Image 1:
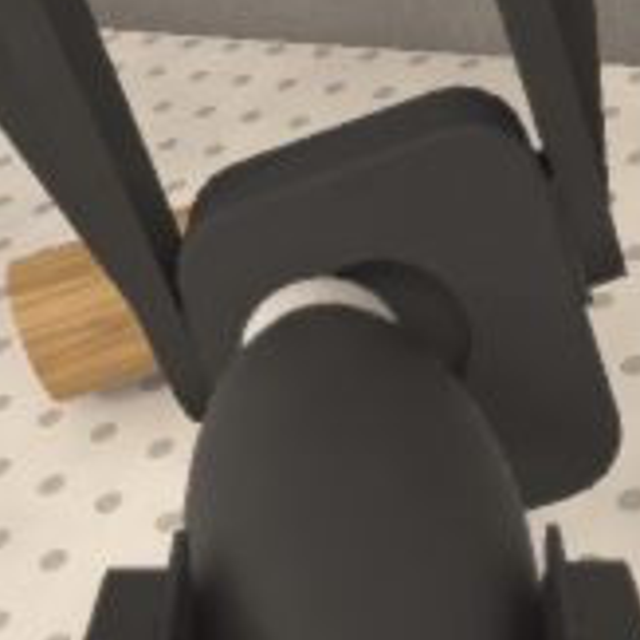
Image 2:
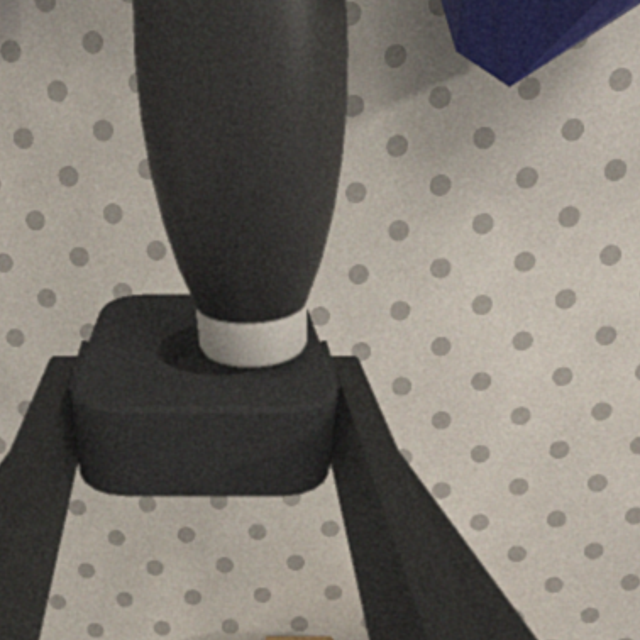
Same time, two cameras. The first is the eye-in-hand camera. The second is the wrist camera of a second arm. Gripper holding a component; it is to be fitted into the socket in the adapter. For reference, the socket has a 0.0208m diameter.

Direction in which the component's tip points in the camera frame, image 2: [0.07, 0.91, 0.41]
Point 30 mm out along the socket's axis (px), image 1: (391, 479)
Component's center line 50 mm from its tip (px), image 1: (363, 595)
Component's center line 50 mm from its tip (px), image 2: (238, 20)
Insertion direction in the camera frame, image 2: [0.00, 0.91, 0.42]
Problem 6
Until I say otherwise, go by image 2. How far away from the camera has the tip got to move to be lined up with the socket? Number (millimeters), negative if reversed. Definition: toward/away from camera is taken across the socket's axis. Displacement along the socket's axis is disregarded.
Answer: +2.4
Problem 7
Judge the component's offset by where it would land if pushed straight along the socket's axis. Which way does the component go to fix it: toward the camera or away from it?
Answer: Away from the camera, 2.4 mm.
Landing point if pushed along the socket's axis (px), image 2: (252, 353)
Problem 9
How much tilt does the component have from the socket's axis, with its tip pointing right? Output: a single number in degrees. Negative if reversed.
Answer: +4.1
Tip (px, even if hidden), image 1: (322, 352)
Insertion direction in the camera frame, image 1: [-0.05, -0.50, 0.86]
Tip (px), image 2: (253, 343)
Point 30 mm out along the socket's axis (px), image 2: (218, 174)
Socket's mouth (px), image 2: (216, 347)
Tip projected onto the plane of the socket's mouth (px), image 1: (322, 345)
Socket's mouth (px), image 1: (381, 348)
